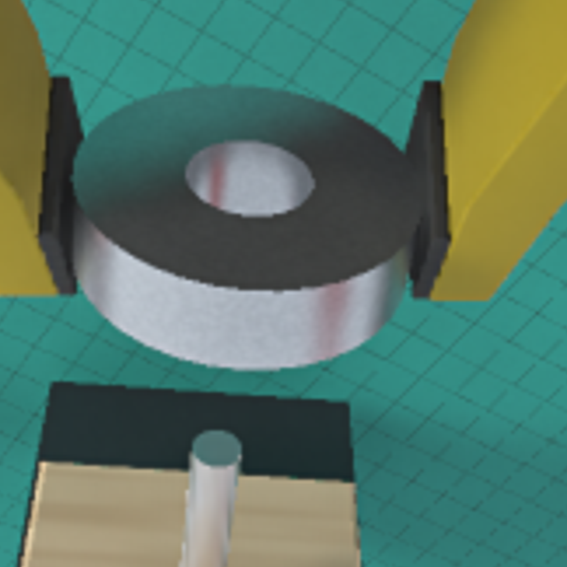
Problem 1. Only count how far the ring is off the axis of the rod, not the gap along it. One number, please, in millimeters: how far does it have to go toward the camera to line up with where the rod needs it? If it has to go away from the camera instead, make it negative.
-1.6 mm

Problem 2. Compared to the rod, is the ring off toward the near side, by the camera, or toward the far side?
Toward the near side, 1.6 mm.

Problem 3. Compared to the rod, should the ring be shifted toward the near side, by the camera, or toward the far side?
Toward the far side, 1.6 mm.
